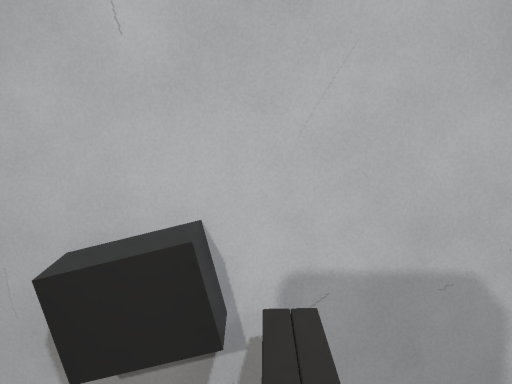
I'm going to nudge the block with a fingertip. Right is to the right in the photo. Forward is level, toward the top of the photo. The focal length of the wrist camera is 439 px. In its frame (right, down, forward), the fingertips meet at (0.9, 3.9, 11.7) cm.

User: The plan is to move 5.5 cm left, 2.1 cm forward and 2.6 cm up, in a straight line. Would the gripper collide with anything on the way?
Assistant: Yes
